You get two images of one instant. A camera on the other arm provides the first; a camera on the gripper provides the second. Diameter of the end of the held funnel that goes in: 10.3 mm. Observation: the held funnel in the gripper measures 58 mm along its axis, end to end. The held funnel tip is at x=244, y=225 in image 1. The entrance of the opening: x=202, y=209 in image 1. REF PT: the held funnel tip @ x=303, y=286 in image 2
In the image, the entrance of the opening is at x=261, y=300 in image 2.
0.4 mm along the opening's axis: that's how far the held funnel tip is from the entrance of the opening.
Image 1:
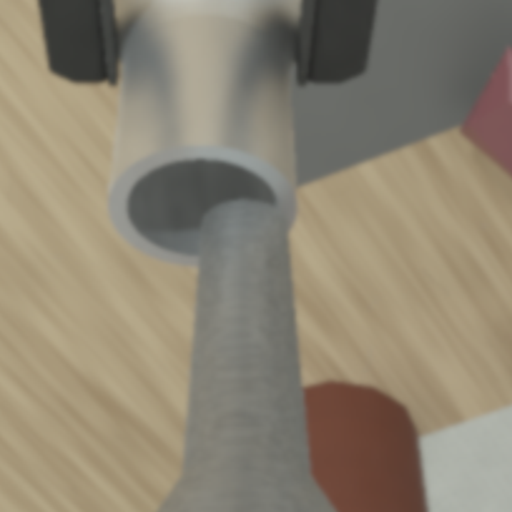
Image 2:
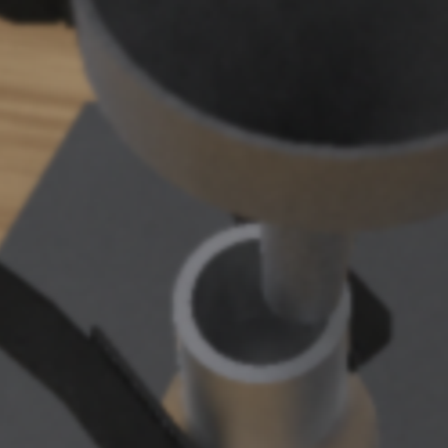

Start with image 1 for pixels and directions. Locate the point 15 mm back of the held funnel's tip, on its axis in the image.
x=245, y=371

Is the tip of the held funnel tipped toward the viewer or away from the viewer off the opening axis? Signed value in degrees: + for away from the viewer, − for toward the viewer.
-4

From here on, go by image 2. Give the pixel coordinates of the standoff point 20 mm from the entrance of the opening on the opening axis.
x=257, y=192

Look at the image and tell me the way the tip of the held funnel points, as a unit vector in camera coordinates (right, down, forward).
[-0.05, 0.63, 0.77]

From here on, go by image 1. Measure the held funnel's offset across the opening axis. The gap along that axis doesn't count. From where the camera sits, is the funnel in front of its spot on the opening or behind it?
behind

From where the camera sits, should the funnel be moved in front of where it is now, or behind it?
in front

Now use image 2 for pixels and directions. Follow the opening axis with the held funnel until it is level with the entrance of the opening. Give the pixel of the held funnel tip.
x=303, y=288

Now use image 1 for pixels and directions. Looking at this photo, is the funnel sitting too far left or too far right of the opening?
It's sitting too far right.

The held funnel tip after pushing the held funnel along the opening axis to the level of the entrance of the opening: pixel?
x=244, y=222

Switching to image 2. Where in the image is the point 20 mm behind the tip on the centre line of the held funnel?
x=312, y=187

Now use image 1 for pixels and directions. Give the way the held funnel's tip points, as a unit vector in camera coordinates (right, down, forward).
[0.02, -0.71, 0.71]

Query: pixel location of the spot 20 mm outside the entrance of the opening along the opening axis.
x=197, y=403

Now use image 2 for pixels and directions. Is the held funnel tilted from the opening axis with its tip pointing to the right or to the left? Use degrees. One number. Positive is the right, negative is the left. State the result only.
-2

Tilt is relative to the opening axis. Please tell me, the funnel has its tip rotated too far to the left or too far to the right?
Too far to the left.

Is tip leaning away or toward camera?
away

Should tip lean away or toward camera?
toward
